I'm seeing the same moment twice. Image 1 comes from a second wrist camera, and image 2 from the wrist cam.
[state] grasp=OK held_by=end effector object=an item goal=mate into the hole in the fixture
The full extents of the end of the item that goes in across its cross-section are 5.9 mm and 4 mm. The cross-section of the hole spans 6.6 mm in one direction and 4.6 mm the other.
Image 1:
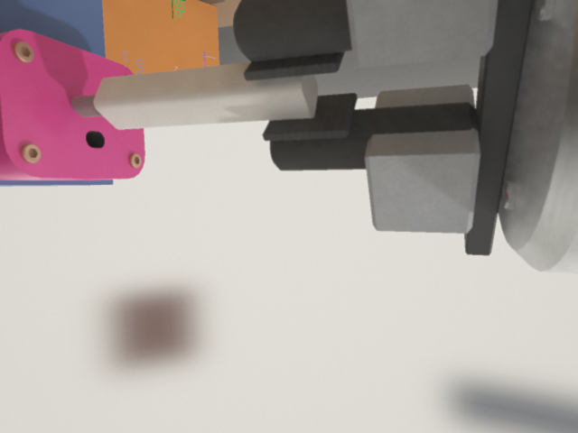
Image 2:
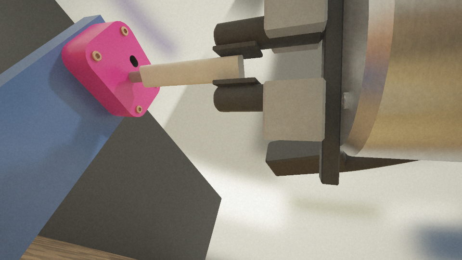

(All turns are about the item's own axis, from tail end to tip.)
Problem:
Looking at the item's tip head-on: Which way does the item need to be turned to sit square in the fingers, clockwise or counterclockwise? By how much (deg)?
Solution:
counterclockwise, 20°

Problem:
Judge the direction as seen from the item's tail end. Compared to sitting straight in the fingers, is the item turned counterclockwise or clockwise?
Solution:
counterclockwise

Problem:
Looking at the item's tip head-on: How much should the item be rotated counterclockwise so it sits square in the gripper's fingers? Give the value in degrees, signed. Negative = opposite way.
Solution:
20

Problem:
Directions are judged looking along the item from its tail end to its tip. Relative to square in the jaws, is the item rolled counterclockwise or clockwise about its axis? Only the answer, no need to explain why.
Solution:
counterclockwise
